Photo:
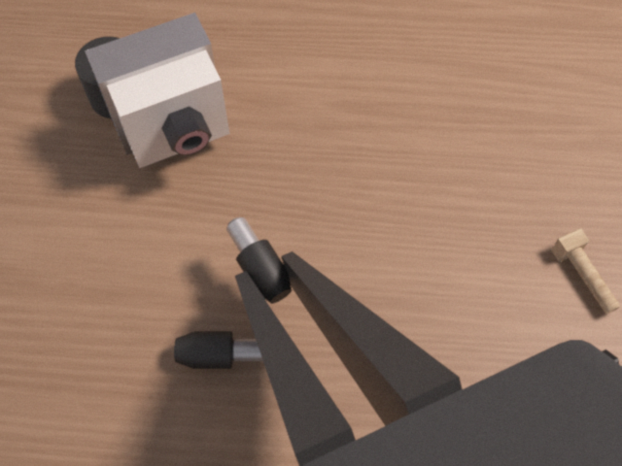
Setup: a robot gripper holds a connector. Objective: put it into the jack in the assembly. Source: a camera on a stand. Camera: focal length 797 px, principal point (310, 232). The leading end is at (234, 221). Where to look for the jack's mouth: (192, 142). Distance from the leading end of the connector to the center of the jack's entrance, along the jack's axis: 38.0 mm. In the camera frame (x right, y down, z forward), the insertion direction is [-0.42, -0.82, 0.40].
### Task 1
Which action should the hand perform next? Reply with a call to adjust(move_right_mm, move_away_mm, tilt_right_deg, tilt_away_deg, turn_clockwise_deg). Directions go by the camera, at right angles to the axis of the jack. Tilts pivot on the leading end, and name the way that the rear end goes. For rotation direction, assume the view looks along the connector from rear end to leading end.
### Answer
adjust(-1.9, -4.8, -6, -5, 0)
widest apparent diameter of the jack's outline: 22 px
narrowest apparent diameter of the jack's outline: 12 px
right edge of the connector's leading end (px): (240, 217)
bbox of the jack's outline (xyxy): [181, 135, 202, 150]
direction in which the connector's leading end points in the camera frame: [-0.53, -0.80, 0.30]
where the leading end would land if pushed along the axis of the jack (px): (198, 146)
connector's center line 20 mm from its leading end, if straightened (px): (254, 264)
